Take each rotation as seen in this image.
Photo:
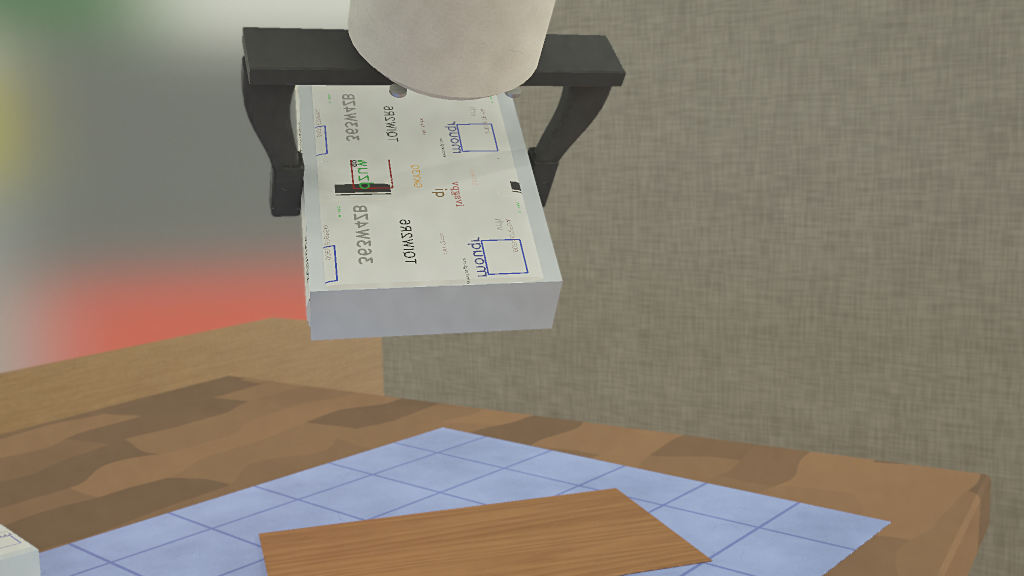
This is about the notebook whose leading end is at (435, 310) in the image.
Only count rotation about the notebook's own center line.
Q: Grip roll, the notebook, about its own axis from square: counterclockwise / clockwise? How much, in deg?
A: 4.9° counterclockwise
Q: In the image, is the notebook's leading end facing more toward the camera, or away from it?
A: Toward
